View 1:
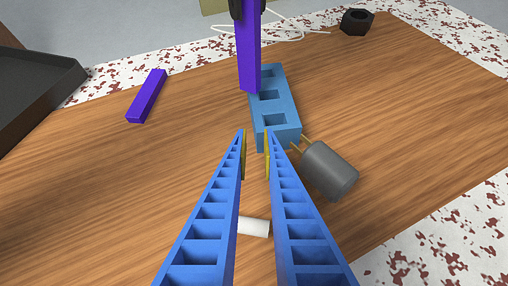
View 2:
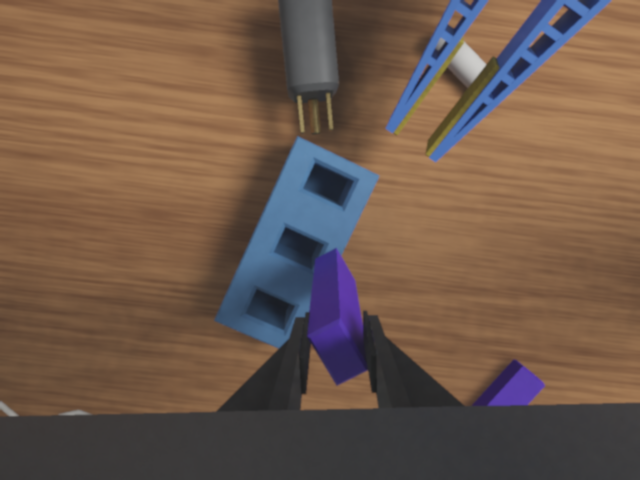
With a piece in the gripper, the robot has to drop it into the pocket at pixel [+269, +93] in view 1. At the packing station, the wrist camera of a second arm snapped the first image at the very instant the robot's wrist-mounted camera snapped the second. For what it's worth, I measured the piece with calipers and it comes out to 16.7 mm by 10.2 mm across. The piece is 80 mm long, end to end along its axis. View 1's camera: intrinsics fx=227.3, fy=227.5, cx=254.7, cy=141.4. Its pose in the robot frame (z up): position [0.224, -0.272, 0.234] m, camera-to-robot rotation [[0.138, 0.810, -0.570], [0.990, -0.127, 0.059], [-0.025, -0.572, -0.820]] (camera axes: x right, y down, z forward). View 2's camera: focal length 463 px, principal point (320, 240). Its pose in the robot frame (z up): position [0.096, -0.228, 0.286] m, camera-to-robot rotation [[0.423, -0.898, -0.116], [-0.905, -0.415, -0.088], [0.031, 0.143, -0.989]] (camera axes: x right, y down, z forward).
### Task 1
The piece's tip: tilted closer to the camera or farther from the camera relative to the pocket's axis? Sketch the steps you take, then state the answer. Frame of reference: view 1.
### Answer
If it were straight, the piece would be seen about 48° from end-on
It's seen about 53° from end-on
Its tail end leans 53 - 48 = 5° farther from the camera, so its tip points closer to the camera
Answer: closer
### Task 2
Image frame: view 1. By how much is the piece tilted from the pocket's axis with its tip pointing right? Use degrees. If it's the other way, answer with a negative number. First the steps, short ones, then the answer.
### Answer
Tip at (250, 89)
50 mm back along its center line: (247, 34)
If it were straight, that would be at (247, 38)
The difference has a component of 0.1 px right
At about 1.33 px/mm, that's 0.1 / 1.33 = 0.1 mm
Its tail end leans asin(0.1 / 50) = 0° that way
Answer: 0
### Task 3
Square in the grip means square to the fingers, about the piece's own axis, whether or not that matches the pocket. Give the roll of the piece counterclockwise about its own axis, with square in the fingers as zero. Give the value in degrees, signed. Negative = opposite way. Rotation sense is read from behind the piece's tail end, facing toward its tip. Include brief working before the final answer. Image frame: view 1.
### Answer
Across its tip, its midline runs from (243, 87) to (257, 91)
Square in the fingers, that would run from (246, 85) to (255, 93)
So it's rolled about 27° counterclockwise
Answer: +27
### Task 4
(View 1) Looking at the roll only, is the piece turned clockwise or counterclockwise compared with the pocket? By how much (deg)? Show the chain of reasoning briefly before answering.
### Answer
Across its tip, its midline runs from (243, 87) to (257, 91)
Matched to the pocket, that would run from (242, 90) to (258, 88)
So it's rolled about 36° clockwise
Answer: clockwise, 36°
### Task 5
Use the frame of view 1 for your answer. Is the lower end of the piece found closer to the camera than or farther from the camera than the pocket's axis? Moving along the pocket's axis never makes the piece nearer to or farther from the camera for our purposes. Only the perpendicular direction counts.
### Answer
closer
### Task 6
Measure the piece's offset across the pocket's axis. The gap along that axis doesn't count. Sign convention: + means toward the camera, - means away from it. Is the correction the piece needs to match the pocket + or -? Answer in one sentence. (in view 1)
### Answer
The correction is -.
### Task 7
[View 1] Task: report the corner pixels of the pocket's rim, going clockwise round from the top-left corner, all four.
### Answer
(258, 90), (277, 87), (280, 97), (260, 99)
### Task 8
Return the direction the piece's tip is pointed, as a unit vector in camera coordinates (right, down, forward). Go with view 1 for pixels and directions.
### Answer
[0.02, 0.65, 0.76]
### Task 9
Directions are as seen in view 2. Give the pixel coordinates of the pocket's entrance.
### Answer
(298, 248)
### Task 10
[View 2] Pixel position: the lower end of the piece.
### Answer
(335, 269)
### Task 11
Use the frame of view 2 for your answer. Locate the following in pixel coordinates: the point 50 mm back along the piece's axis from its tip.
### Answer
(336, 312)
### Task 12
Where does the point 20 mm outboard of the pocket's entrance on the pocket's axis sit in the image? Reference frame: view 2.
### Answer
(298, 256)
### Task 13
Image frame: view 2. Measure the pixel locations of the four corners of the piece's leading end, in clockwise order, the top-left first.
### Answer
(318, 259), (335, 249), (352, 278), (335, 287)
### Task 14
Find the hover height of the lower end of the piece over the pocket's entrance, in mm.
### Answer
7.6 mm
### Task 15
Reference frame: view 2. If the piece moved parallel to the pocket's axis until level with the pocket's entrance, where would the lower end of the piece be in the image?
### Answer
(334, 265)
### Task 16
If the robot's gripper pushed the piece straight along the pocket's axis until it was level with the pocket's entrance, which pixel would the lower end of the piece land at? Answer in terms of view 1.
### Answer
(250, 95)
